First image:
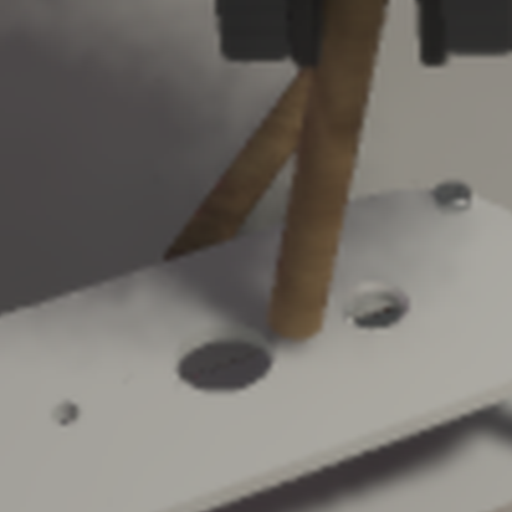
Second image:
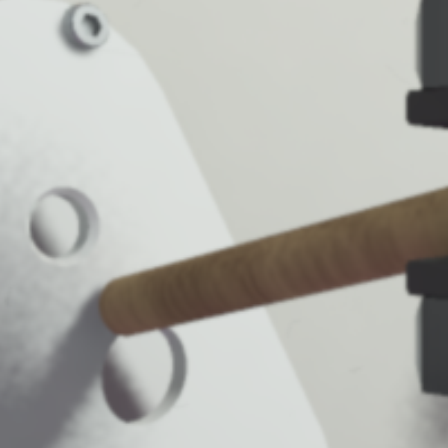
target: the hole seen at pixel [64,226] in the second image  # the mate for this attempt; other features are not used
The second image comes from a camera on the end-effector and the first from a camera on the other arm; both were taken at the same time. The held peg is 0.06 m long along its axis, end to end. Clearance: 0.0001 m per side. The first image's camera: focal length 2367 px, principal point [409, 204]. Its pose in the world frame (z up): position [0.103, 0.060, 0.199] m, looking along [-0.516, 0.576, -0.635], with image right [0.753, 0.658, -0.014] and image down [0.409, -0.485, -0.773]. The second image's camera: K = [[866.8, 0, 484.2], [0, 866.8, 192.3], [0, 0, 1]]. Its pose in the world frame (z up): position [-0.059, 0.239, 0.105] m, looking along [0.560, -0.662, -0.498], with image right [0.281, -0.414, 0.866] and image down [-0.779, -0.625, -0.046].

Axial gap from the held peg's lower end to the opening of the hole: 2.0 mm
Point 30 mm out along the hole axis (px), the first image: [367, 80]
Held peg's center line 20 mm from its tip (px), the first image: [322, 178]
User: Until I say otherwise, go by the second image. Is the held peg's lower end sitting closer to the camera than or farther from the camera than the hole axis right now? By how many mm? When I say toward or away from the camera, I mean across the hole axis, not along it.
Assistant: 5.4 mm farther
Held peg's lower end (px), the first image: [295, 319]
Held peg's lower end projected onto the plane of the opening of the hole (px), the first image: [295, 334]
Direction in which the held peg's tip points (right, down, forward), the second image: [-0.86, 0.23, 0.46]
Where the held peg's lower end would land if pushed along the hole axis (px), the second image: [111, 306]
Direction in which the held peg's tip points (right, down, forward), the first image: [-0.17, 0.74, 0.65]
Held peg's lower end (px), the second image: [125, 306]
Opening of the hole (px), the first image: [374, 305]
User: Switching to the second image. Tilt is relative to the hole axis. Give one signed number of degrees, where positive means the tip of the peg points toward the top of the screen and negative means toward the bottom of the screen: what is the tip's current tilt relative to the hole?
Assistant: -11
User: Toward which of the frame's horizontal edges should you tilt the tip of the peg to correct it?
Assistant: Toward the top edge
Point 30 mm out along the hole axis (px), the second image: [306, 216]
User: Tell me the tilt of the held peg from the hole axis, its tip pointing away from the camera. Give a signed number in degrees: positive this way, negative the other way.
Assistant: -1
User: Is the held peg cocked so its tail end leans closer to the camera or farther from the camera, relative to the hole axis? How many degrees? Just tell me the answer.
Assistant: 1° farther
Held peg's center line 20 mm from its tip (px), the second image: [276, 268]
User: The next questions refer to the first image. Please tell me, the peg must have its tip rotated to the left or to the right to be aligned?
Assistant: To the right.
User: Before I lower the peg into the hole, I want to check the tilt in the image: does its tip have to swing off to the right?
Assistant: Yes
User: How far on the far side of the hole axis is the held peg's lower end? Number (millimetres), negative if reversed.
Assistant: -4.0
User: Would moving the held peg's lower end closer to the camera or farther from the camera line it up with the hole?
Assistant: Farther
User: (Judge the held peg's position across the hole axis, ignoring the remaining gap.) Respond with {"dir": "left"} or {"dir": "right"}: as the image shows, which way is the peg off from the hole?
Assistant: {"dir": "left"}
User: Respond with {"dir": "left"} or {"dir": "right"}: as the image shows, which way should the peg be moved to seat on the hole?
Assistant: {"dir": "right"}
